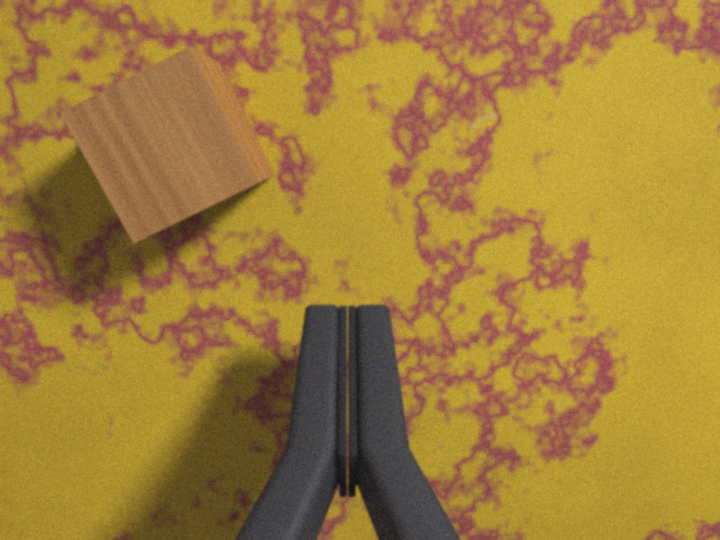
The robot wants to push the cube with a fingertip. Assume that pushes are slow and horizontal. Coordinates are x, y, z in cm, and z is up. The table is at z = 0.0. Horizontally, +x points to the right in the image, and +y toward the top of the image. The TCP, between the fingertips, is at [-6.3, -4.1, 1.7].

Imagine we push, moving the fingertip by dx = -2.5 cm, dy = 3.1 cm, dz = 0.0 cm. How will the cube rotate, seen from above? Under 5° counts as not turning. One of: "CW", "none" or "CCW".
CCW

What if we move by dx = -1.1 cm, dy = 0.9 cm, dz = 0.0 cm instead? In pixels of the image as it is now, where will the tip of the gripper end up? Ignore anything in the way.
[289, 289]
